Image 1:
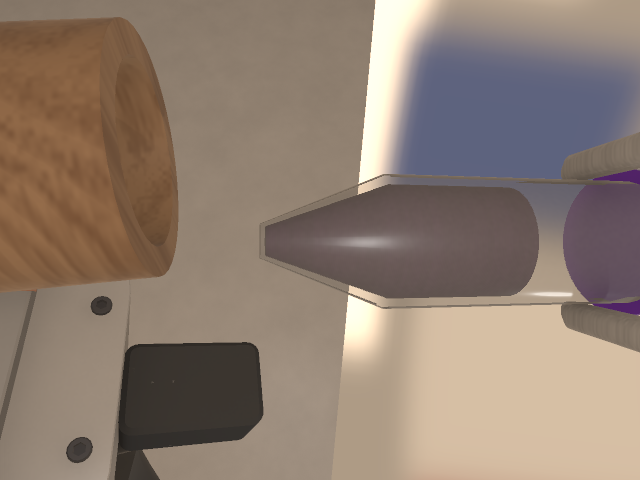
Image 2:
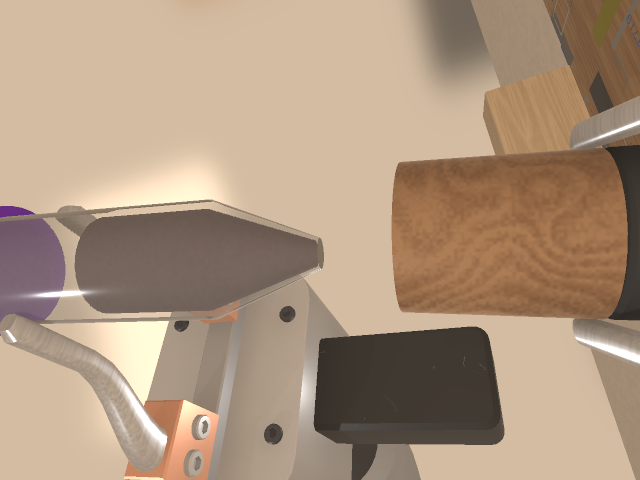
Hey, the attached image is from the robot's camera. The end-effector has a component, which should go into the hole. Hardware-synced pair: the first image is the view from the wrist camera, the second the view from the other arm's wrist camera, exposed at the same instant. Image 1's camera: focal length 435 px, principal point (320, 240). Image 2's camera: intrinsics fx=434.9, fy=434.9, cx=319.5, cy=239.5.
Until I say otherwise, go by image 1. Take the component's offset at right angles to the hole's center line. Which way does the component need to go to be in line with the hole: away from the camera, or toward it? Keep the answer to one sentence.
It needs to go toward the camera.

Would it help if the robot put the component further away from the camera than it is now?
No

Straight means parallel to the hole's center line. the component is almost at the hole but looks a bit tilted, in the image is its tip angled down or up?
its tip is angled up.

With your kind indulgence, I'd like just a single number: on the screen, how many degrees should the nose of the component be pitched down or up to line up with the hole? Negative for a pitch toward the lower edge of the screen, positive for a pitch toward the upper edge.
-6°

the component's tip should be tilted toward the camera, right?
no

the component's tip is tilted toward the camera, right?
yes

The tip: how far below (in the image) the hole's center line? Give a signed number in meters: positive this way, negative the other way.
0.0121

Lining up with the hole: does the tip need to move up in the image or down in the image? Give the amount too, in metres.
0.0121 m up

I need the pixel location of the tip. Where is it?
(259, 241)

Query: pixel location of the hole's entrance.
(149, 154)

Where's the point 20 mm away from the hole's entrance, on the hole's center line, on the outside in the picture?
(321, 142)

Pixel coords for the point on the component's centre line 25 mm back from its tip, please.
(422, 241)

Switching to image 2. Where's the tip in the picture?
(320, 253)

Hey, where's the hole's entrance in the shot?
(403, 237)

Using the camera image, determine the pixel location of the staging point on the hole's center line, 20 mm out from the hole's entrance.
(304, 238)

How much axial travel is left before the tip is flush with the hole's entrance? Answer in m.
0.0112 m

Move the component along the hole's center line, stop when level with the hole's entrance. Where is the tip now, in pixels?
(389, 252)

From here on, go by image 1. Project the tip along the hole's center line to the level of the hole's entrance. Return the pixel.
(180, 248)
